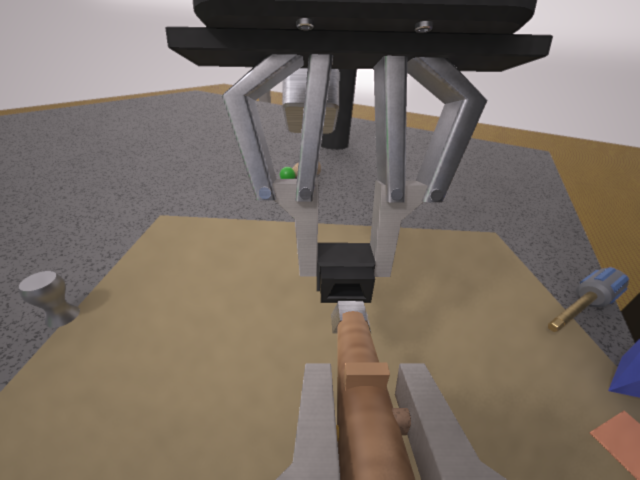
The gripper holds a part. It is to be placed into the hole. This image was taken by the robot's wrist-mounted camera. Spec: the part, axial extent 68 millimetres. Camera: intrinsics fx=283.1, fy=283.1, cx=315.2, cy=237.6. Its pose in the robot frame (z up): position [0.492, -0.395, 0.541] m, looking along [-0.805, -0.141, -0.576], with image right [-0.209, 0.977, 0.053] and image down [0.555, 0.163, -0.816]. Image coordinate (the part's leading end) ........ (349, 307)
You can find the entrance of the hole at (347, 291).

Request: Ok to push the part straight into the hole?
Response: Yes. It's lined up and straight, so push it straight in.

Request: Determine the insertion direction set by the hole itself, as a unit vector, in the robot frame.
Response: [-0.98, -0.22, -0.03]

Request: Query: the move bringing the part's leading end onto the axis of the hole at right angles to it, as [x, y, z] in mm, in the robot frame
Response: [0.0, -0.2, 0.0]

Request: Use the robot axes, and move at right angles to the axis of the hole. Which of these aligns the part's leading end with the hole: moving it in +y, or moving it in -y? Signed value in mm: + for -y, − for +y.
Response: +0.2
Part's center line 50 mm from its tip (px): (373, 469)
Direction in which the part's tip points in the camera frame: [-0.01, -0.55, 0.84]
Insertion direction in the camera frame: [-0.01, -0.55, 0.84]
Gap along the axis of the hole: 8.6 mm
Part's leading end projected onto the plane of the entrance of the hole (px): (347, 291)
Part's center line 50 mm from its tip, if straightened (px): (373, 469)
